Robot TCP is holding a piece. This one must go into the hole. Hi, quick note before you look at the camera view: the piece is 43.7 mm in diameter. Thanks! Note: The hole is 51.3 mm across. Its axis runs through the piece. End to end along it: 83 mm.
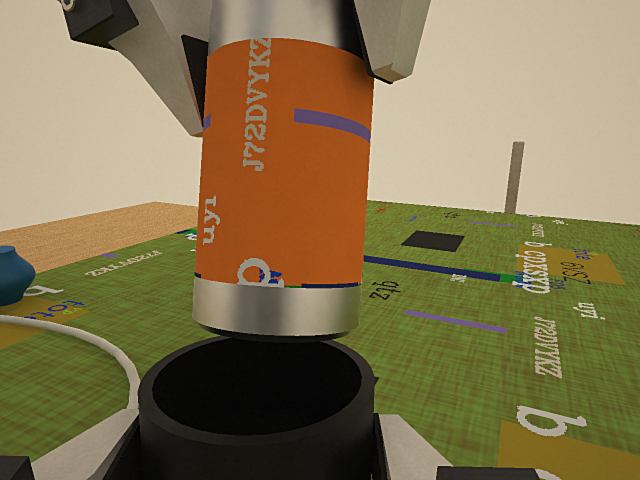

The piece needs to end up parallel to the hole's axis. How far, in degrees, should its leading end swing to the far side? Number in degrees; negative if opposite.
10

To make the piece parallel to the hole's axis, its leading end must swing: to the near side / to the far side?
Far side

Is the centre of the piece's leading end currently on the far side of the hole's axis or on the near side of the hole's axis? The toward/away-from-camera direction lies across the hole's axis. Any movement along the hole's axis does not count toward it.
Far side

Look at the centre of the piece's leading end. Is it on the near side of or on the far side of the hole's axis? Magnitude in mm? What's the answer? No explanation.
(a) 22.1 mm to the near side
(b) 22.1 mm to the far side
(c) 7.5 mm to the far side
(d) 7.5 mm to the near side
c

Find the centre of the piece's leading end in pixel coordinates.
(276, 324)

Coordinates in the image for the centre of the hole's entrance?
(260, 373)

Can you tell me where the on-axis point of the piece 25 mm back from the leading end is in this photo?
(282, 231)

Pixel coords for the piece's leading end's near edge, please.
(279, 342)

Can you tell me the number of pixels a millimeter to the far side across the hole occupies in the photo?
1.9

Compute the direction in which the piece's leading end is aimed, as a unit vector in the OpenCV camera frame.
[-0.06, 1.00, 0.00]

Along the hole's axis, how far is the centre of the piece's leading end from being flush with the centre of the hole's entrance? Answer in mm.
9.9 mm

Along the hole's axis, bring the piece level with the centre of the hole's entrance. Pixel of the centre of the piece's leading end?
(277, 359)
